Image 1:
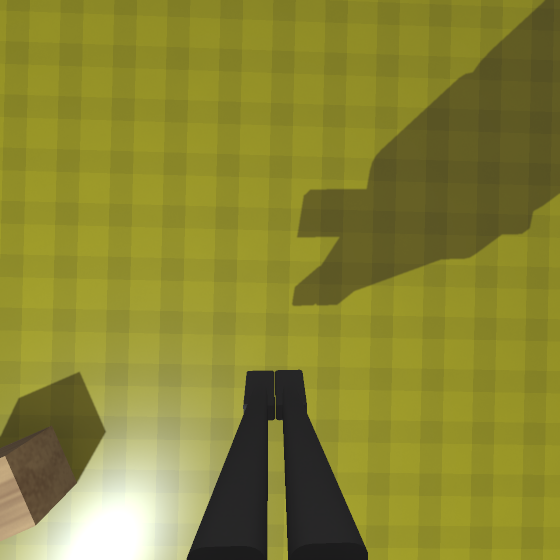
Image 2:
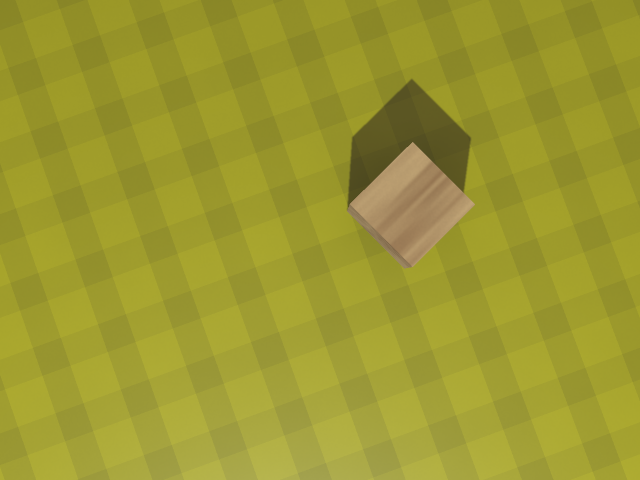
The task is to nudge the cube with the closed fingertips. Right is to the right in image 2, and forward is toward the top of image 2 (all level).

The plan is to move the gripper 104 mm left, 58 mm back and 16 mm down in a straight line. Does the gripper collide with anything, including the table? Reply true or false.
false
